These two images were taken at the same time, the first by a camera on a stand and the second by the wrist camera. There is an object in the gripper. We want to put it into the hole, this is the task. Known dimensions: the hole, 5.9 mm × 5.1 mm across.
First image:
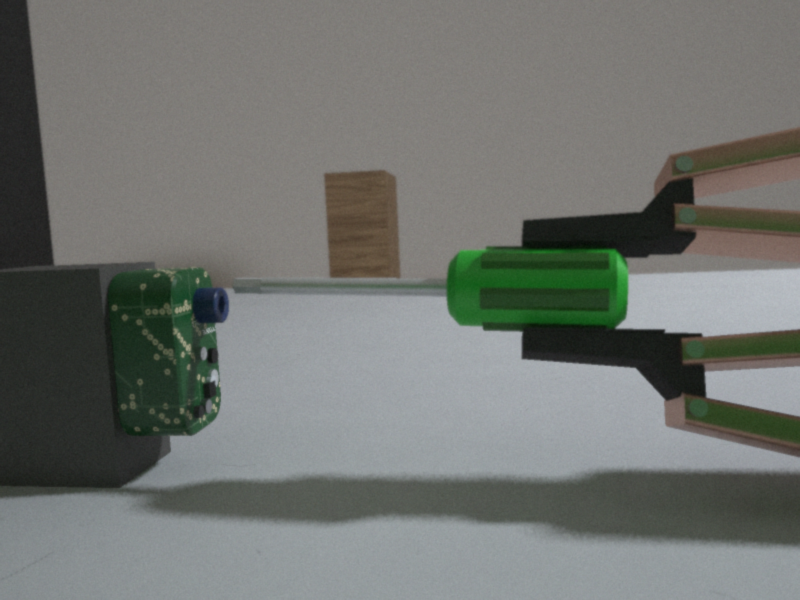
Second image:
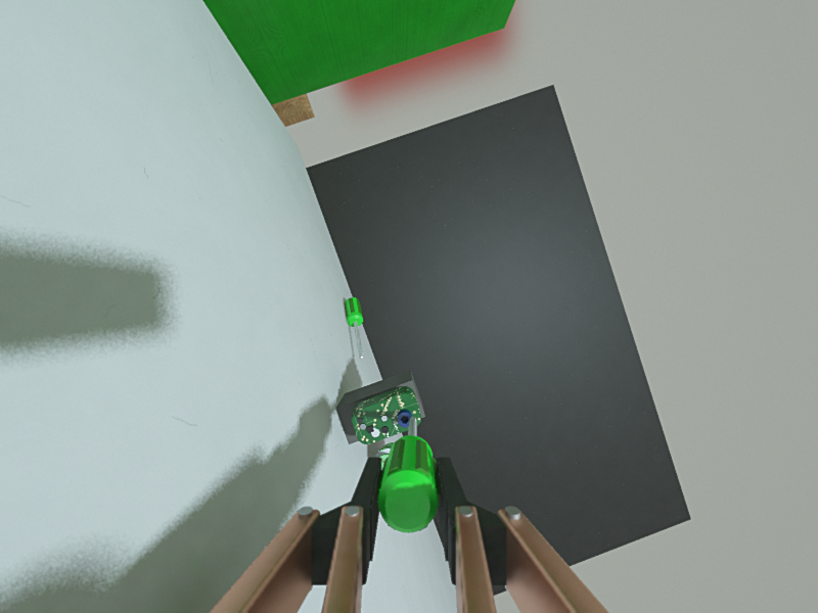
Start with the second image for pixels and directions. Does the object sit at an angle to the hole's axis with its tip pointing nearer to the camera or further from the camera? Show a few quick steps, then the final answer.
If it were straight, the object would be seen about 19° from end-on
It's seen about 14° from end-on
Its rear end leans 19 - 14 = 5° nearer to the camera, so its tip points further from the camera
=> further
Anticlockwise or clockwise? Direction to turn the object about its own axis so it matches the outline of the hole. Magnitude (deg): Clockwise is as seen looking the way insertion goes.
Hard to tell from this view: probably between 24° clockwise and 9° anticlockwise. I'd look again from closer, or from another side.
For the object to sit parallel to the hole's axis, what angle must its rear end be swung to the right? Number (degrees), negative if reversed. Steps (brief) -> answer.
Tip at x=413, y=420
50 mm back along its center line: x=411, y=442
If it were straight, that would be at x=416, y=450
The difference has a component of 4.6 px to the left
At about 1.72 px/mm, that's 4.6 / 1.72 = 2.7 mm
Its rear end leans asin(2.7 / 50) = 3° that way, so its tip points to the right
=> 3
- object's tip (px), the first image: x=235, y=285
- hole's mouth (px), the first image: x=222, y=305
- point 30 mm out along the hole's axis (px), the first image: x=312, y=302
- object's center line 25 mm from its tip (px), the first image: x=308, y=286
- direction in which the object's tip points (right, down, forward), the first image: [-0.97, -0.01, 0.25]
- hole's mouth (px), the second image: x=404, y=420
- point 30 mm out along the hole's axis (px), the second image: x=405, y=435
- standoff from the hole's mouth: 4.8 mm
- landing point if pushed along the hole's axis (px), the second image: x=412, y=417
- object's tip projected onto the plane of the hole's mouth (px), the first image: x=221, y=286
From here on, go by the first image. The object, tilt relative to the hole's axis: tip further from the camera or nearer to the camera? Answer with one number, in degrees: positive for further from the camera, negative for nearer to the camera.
6
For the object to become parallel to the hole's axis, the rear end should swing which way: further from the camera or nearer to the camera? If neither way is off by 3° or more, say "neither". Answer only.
further
